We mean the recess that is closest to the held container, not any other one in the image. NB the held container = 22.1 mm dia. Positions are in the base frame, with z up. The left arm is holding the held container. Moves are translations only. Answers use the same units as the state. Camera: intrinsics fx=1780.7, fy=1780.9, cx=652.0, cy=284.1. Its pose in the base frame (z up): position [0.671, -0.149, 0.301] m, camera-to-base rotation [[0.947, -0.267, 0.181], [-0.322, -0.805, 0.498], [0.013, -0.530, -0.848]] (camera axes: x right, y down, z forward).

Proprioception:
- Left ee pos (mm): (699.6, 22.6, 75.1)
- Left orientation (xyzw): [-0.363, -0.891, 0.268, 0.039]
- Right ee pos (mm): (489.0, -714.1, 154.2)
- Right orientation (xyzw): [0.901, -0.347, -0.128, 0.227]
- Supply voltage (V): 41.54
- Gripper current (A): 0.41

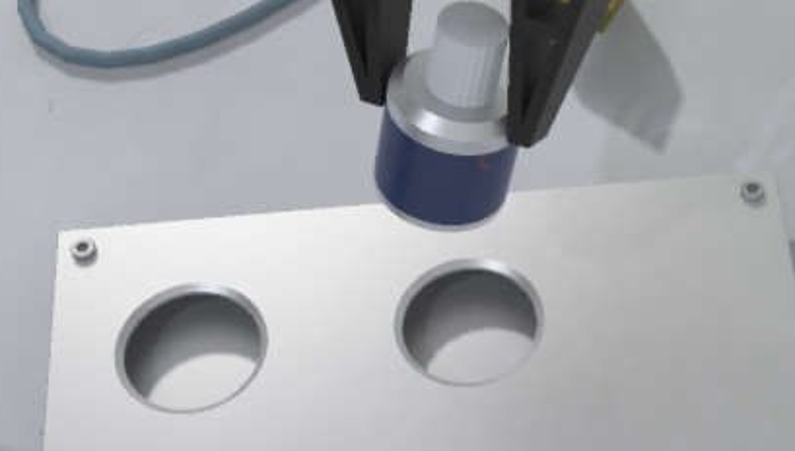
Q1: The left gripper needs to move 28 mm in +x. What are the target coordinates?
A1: (727.6, 22.6, 75.1)
